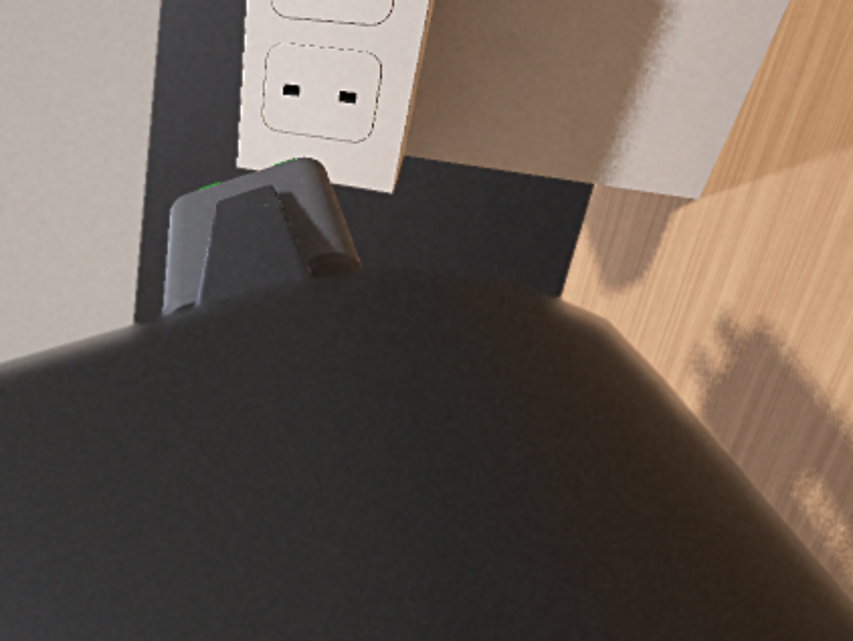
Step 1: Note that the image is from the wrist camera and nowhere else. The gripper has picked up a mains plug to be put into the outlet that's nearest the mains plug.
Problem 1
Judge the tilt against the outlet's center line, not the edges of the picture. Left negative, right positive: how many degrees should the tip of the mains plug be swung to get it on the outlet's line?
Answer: 21°
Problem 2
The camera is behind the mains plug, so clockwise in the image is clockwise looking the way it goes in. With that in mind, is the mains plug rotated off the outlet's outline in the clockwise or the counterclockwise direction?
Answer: It's rotated off in the counterclockwise direction.
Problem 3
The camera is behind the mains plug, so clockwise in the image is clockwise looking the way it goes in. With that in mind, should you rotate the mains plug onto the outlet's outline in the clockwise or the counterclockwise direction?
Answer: Rotate it in the clockwise direction.
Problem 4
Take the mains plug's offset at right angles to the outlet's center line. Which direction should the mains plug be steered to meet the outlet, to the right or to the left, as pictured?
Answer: It should be steered to the right.
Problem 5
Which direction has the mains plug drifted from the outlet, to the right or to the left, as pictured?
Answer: It has drifted to the left.
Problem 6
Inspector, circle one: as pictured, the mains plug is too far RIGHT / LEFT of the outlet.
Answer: Left
